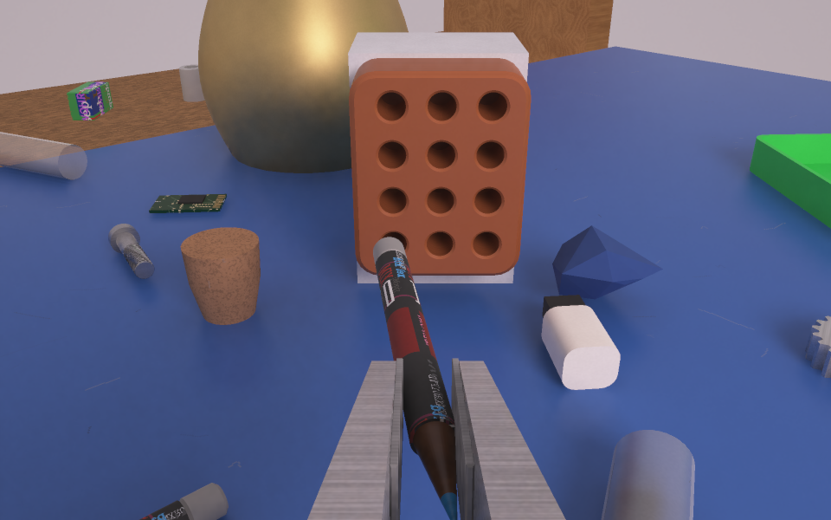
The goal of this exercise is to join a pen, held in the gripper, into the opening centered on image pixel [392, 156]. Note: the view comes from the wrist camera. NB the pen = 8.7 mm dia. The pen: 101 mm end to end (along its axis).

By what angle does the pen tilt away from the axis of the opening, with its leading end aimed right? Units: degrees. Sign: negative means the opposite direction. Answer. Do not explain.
-7
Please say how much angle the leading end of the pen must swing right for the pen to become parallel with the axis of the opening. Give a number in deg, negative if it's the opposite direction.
7
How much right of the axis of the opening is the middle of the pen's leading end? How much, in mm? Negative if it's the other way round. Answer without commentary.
1.2
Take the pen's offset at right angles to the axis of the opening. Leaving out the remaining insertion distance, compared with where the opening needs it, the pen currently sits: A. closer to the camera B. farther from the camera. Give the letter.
B
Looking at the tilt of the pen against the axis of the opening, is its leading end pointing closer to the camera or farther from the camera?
farther
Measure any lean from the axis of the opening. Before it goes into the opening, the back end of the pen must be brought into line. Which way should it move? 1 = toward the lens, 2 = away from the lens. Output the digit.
2
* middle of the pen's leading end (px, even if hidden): (388, 250)
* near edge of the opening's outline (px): (393, 142)
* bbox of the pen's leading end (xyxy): [376, 239, 400, 261]
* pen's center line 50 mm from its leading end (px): (411, 344)
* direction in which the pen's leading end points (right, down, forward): [-0.13, -0.41, 0.90]
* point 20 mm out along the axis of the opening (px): (390, 176)
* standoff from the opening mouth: 53.8 mm
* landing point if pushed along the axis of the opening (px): (393, 181)
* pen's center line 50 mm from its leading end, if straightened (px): (380, 352)
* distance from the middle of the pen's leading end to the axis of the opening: 9.3 mm
